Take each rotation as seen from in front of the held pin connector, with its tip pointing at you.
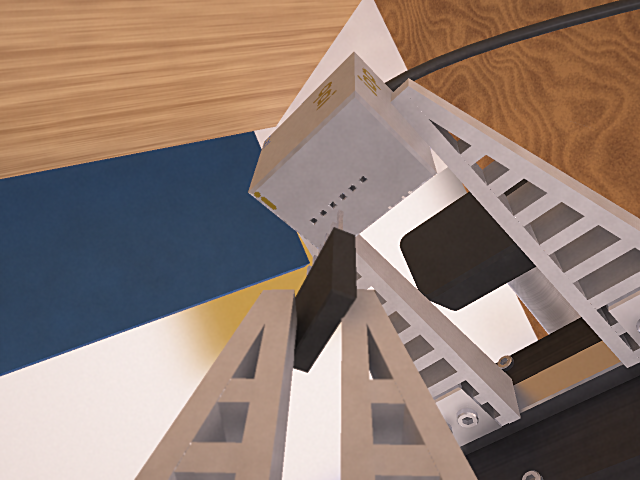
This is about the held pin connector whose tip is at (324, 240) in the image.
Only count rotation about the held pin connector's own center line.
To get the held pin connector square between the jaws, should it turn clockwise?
yes
